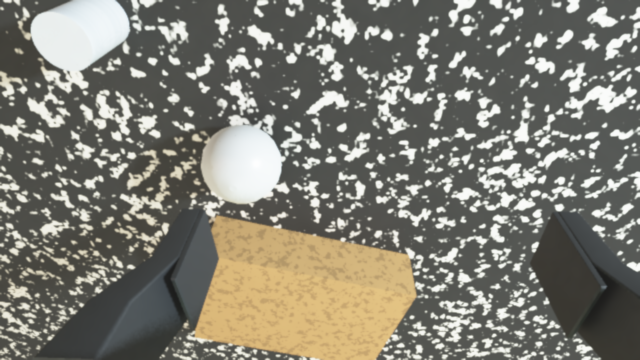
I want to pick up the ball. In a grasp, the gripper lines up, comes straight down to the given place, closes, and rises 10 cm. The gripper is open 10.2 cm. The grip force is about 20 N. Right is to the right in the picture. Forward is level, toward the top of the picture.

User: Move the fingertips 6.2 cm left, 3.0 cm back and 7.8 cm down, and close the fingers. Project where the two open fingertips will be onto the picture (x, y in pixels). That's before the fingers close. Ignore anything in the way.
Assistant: [146, 167] and [337, 167]

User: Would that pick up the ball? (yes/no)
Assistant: yes

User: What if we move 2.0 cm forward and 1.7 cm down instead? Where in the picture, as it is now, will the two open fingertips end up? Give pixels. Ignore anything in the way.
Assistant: [216, 153] and [540, 153]
